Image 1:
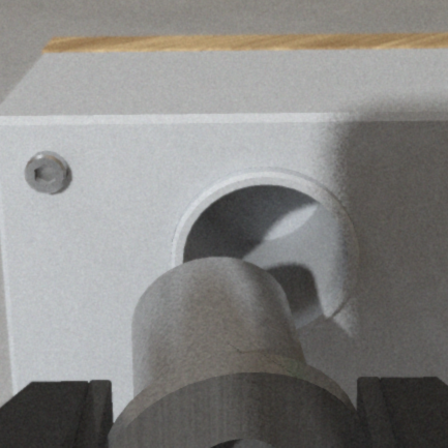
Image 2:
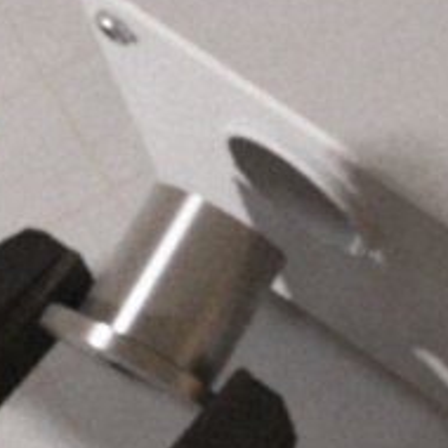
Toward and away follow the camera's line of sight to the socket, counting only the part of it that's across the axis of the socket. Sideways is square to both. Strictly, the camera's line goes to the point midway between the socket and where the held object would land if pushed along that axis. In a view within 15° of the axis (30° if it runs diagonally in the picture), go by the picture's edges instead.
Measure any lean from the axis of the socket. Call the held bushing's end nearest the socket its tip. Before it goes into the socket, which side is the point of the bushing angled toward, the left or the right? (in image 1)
It's angled toward the left.

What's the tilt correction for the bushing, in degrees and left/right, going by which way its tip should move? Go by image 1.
7.2° right

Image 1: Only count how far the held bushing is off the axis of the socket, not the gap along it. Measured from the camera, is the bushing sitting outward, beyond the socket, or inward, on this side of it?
Outward

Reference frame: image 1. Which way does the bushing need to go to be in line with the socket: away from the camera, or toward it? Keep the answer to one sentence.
It needs to go toward the camera.

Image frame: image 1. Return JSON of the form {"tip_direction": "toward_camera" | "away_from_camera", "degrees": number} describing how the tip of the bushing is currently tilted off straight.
{"tip_direction": "toward_camera", "degrees": 8.0}

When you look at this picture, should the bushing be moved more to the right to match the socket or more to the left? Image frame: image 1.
right
